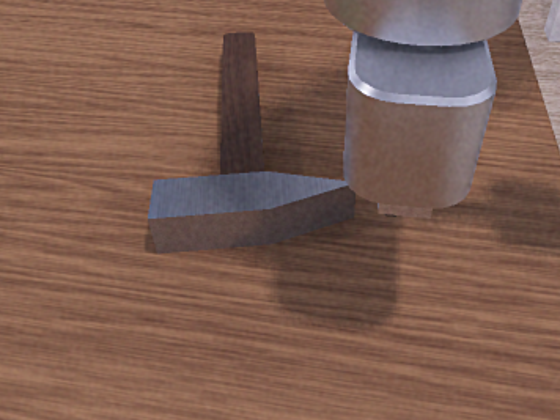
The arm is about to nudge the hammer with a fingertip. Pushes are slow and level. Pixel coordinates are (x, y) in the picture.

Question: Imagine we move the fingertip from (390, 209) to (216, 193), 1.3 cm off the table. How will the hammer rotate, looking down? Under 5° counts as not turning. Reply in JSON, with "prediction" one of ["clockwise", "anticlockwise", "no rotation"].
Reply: {"prediction": "anticlockwise"}
